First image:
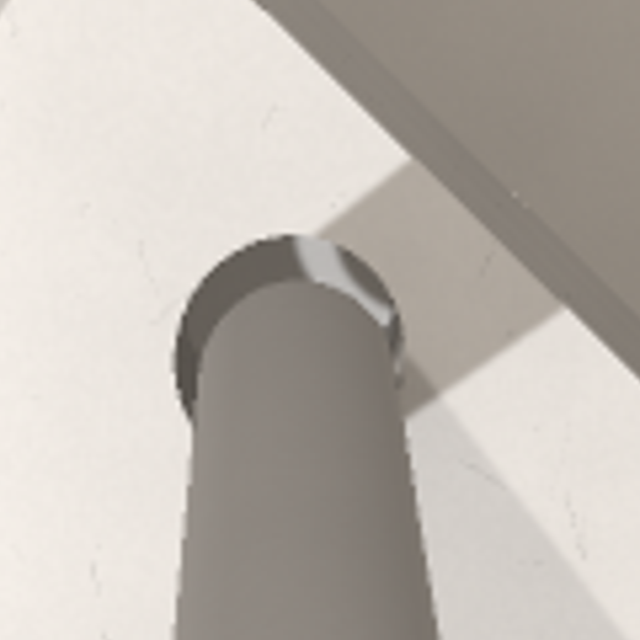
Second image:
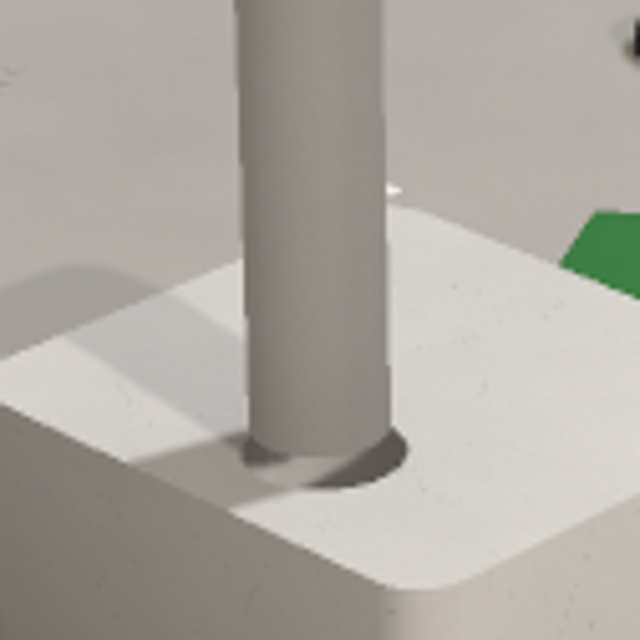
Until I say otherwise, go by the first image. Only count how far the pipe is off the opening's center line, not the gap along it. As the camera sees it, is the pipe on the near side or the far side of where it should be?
the far side
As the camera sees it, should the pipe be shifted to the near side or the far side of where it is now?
the near side
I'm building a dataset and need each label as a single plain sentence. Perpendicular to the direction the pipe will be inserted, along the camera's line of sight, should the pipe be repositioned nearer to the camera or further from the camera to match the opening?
It should be repositioned nearer to the camera.
